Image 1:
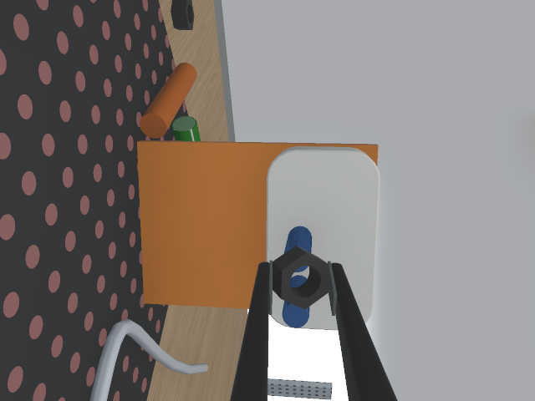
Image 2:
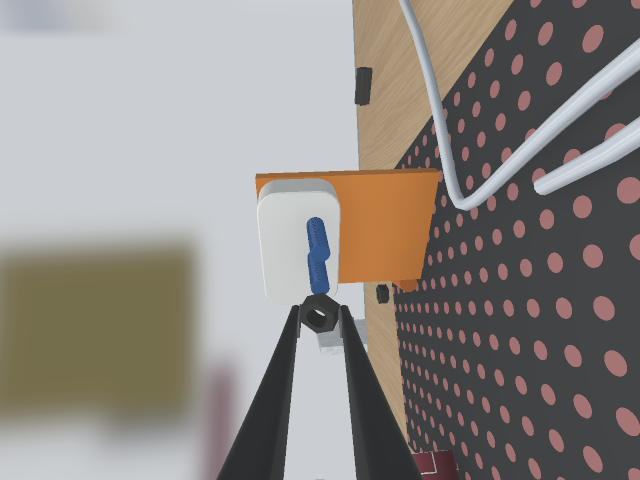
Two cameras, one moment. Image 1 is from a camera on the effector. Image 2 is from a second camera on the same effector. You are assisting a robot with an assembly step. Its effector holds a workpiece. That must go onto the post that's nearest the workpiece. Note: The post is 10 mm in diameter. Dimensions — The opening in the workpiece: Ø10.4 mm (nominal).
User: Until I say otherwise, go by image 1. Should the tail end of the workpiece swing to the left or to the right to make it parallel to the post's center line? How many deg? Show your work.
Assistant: Leading end at (294, 272)
10 mm back along its center line: (307, 283)
If it were straight, that would be at (293, 283)
The difference has a component of 14.4 px to the right
At about 3.3 px/mm, that's 14.4 / 3.3 = 4.4 mm
Its tail end leans asin(4.4 / 10) = 26° that way, so its leading end points to the left
Answer: 26° left
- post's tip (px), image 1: (296, 259)
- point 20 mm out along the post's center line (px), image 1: (293, 279)
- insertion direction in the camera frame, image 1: [0.11, -0.19, 0.98]
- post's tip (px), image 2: (320, 288)
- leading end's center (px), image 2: (323, 307)
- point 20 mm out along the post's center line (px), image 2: (324, 316)
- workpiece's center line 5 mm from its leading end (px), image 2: (319, 313)
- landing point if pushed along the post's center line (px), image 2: (320, 288)
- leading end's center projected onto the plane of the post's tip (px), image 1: (296, 259)
